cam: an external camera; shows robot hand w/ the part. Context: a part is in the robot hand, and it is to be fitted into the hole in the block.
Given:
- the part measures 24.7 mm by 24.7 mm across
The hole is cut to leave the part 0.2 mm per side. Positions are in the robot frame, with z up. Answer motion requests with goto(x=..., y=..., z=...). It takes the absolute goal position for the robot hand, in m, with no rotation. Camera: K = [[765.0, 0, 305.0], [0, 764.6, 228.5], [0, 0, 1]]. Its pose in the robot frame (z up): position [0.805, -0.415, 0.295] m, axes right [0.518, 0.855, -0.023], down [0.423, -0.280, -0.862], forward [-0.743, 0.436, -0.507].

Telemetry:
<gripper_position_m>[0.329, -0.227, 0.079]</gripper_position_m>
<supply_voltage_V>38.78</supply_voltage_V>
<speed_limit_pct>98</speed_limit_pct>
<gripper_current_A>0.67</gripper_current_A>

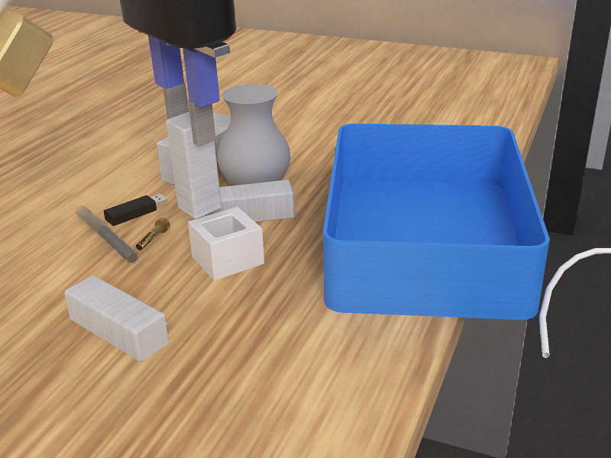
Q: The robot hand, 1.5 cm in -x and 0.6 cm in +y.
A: goto(x=0.314, y=-0.221, z=0.079)
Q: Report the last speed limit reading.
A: 98%
